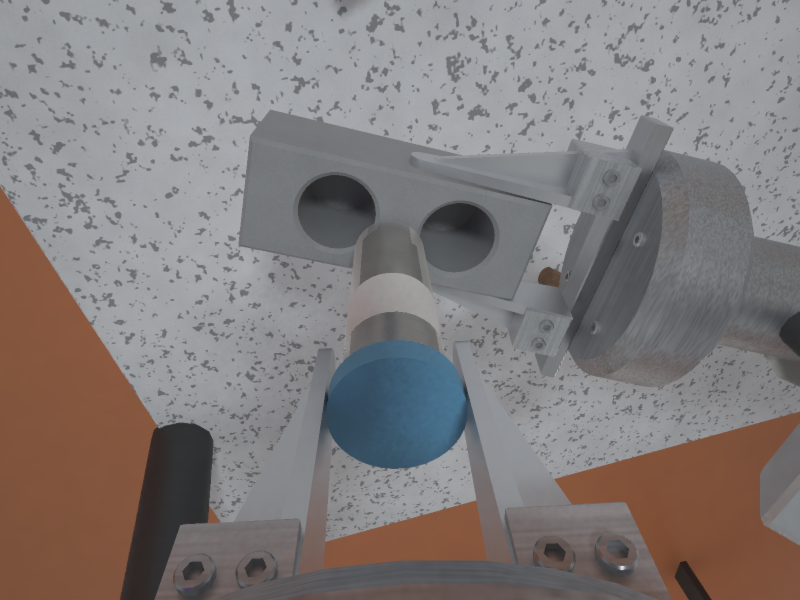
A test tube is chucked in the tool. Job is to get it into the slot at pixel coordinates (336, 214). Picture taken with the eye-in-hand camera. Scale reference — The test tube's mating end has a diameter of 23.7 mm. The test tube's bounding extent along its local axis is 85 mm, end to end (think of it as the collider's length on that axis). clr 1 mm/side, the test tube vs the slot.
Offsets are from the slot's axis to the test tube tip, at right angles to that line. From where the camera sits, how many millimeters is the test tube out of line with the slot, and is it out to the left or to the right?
18.0 mm, to the right
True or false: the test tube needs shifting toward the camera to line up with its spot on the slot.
True
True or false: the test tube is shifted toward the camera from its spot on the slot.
False
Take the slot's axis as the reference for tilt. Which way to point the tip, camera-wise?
Toward the camera.
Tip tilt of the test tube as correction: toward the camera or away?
As correction, the tip should be tilted 3° toward the camera.
